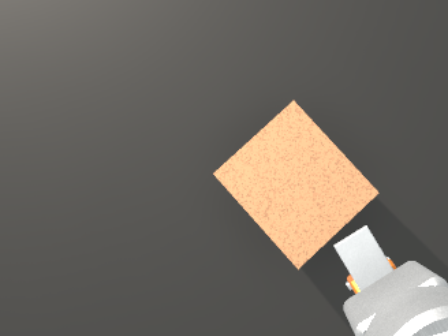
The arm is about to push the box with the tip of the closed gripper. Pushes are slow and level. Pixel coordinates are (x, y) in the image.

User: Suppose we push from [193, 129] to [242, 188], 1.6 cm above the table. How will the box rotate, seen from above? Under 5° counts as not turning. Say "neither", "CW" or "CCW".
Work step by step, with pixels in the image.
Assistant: In the image, it goes mostly down.
The center of mass is at [294, 182].
The push's line passes left of the center of mass.
Pushing down, left of the center of mass, turns it counterclockwise.
Answer: CCW
